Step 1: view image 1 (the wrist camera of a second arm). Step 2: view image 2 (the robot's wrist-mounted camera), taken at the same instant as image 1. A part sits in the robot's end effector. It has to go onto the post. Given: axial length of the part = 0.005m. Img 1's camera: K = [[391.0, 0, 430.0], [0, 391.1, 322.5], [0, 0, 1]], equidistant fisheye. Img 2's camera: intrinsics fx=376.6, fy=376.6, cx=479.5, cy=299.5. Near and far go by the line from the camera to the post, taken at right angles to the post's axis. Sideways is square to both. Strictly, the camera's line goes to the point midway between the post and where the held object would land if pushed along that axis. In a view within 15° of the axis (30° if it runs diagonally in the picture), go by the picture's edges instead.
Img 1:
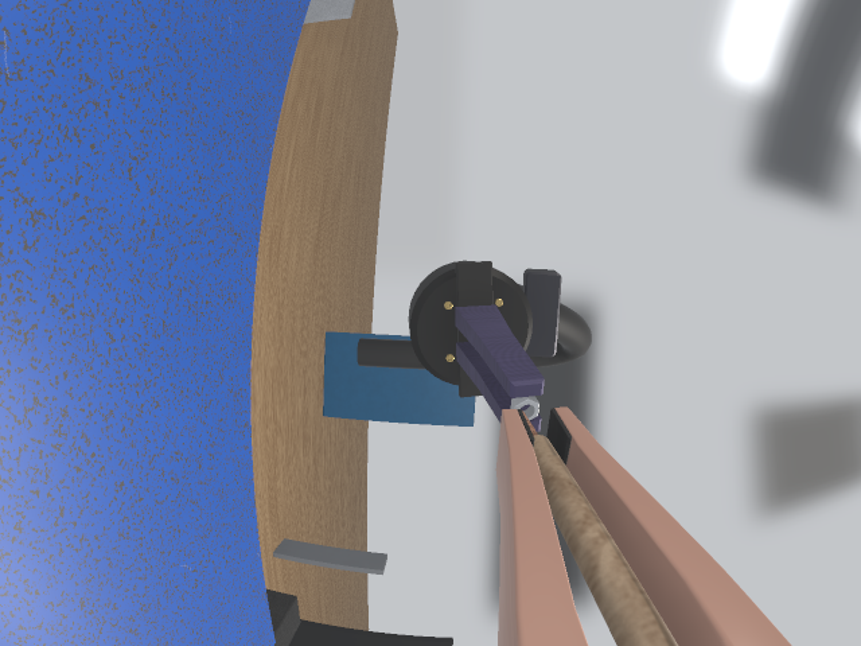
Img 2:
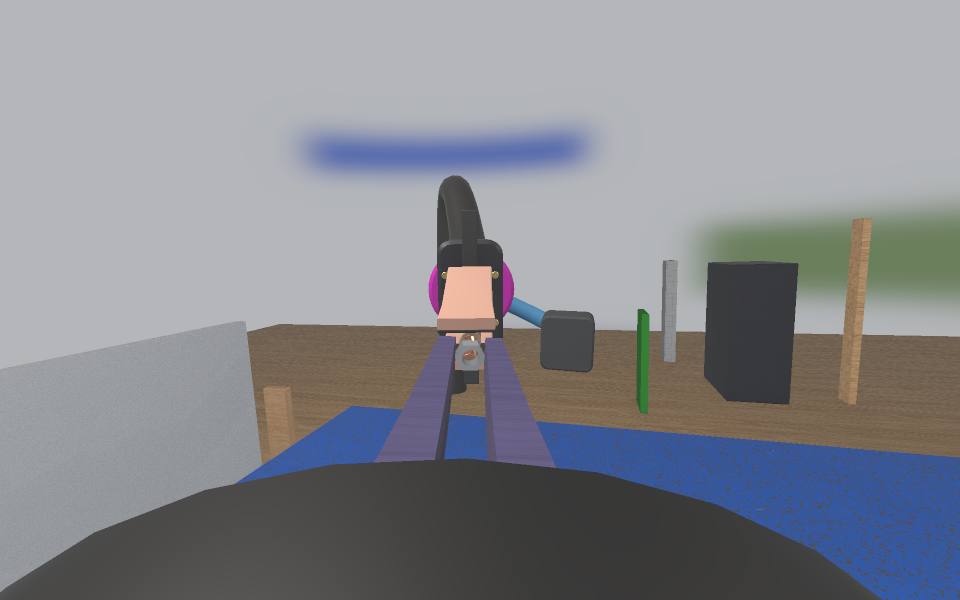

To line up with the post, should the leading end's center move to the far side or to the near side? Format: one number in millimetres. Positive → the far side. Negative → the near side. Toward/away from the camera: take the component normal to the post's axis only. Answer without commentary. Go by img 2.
+4.6
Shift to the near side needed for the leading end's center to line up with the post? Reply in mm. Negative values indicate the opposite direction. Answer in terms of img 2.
-4.6
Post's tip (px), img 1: (517, 416)
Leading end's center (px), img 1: (526, 411)
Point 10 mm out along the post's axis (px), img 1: (510, 404)
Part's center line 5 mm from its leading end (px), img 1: (523, 404)
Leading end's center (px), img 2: (469, 352)
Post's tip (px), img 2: (469, 360)
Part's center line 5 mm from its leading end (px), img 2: (470, 357)
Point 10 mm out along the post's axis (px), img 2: (468, 372)
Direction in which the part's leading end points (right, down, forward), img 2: [-0.14, -0.25, 0.96]
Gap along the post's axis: 3.0 mm
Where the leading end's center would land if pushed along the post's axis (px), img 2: (469, 349)
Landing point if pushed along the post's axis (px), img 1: (529, 415)
